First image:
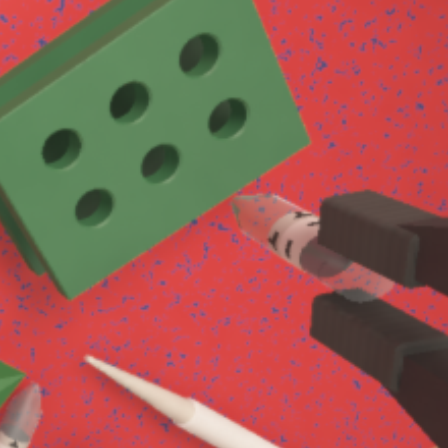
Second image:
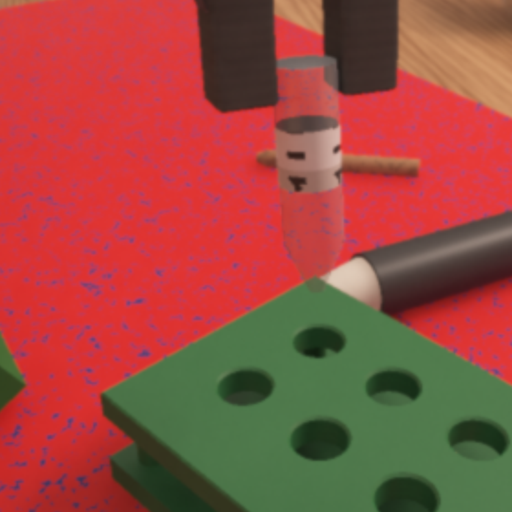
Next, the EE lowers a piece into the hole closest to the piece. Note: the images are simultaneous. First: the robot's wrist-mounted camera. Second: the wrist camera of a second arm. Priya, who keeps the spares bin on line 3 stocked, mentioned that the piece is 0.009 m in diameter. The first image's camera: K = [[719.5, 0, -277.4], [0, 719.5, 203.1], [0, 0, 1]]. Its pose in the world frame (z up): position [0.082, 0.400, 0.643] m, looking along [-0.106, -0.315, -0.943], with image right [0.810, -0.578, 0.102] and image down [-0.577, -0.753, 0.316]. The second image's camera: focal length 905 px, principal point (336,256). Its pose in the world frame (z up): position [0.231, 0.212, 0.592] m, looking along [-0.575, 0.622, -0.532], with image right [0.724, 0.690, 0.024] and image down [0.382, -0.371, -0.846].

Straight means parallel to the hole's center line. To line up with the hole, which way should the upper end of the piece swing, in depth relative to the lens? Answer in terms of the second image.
Toward the lens

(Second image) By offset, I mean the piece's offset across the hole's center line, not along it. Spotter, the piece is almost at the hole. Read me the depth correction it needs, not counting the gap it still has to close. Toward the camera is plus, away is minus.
+3.1 mm

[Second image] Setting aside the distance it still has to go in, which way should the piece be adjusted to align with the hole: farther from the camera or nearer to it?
Nearer

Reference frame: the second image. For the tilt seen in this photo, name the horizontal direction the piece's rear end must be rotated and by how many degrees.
Right, 4°
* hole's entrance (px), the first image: (161,164)
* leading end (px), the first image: (236,201)
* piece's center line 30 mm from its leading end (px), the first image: (347,265)
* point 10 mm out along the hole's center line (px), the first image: (191,176)
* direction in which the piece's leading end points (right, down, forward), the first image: [0.05, -0.35, 0.93]
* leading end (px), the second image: (316,289)
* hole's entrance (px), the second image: (319,437)
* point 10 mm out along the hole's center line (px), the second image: (320,390)
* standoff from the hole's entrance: 27.2 mm
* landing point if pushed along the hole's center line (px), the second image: (314,424)
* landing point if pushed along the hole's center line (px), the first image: (148,165)
